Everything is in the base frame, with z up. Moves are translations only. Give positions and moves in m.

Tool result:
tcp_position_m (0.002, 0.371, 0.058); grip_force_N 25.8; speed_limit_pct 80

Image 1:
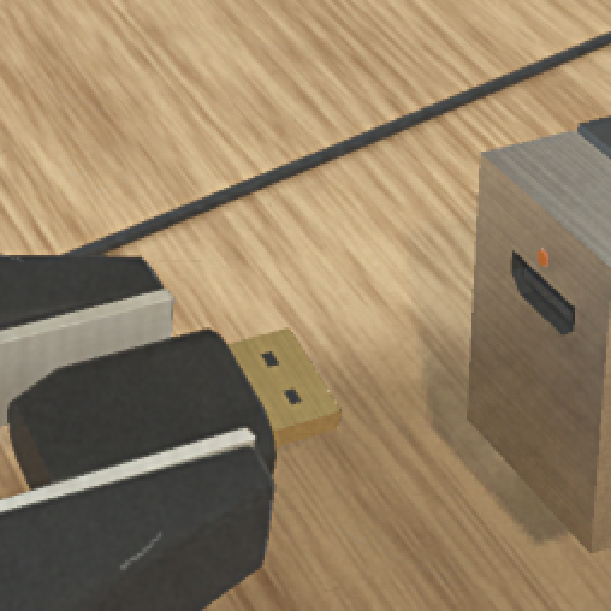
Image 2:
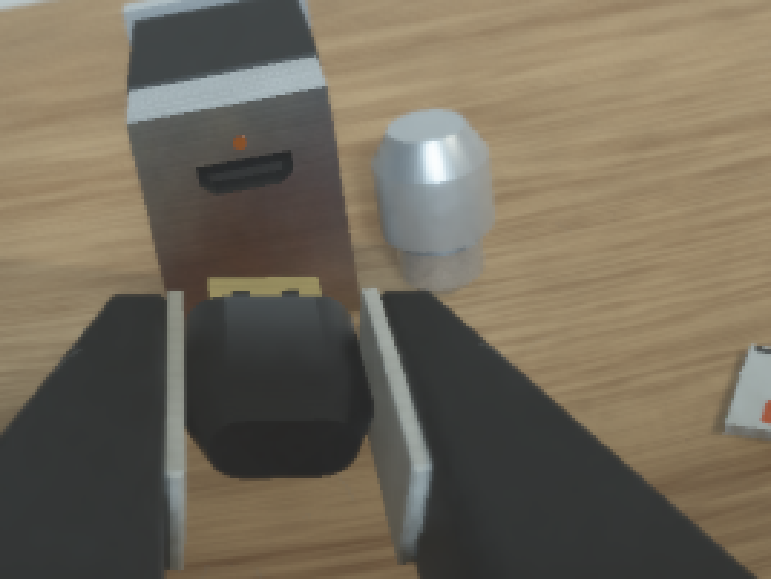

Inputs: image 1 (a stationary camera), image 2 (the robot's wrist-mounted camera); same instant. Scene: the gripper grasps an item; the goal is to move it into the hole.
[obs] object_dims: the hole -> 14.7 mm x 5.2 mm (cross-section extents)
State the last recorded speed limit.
80%
